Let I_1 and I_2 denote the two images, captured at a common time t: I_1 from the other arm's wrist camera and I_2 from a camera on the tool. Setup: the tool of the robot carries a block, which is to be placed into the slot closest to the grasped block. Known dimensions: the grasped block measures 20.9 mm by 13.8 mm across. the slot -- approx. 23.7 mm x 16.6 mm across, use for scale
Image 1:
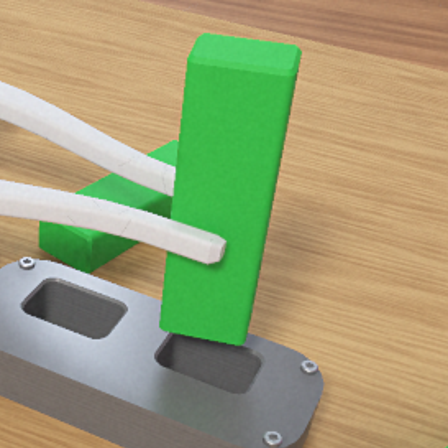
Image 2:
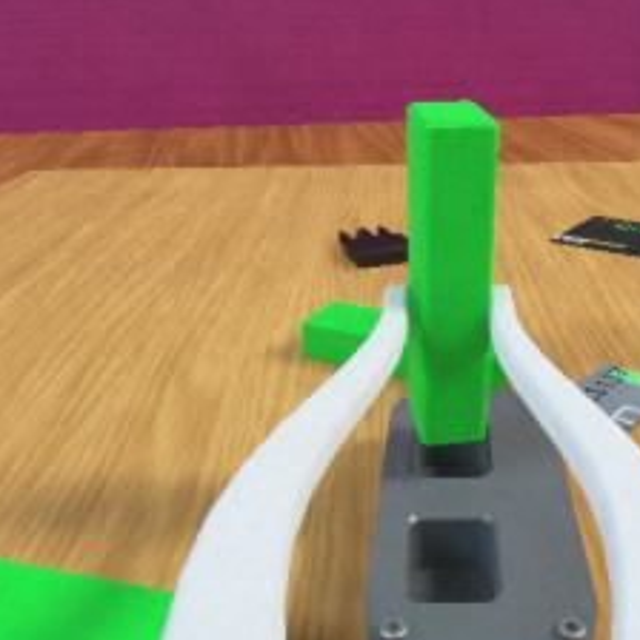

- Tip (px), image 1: [205, 323]
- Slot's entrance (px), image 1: [209, 358]
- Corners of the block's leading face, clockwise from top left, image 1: [171, 301], [247, 316], [240, 346], [161, 330]
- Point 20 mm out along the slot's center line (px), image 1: [224, 293]
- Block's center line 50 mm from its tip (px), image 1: [233, 132]
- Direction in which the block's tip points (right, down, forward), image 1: [-0.02, 0.73, 0.68]
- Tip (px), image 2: [445, 419]
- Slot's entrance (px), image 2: [450, 446]
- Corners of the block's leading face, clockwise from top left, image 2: [411, 400], [462, 395], [481, 441], [425, 446]
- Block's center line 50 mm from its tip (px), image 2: [449, 200]
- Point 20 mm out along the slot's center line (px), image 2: [450, 367]
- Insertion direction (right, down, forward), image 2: [0.00, 0.93, 0.37]
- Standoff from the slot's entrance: 8.8 mm
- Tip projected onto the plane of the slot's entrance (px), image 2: [445, 454]
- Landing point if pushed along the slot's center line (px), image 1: [199, 351]

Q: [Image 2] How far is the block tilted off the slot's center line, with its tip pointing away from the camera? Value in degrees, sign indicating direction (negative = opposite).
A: 3

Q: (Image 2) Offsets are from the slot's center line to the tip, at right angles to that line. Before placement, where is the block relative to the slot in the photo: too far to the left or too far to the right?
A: It's too far to the left.

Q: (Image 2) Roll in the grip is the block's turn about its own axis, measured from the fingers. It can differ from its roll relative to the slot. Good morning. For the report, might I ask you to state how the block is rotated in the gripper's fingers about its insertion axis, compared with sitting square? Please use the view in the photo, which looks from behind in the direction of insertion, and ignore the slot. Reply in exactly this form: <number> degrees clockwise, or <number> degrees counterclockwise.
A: 11 degrees counterclockwise

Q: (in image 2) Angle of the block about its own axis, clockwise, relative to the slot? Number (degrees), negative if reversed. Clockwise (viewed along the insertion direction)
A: -11

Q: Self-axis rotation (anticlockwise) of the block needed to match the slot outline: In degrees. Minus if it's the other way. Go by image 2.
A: -11

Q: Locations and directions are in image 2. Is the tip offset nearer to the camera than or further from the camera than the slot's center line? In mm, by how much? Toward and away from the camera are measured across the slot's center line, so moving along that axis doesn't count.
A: Nearer, 3.3 mm

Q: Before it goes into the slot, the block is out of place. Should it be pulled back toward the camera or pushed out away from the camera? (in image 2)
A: Pushed out
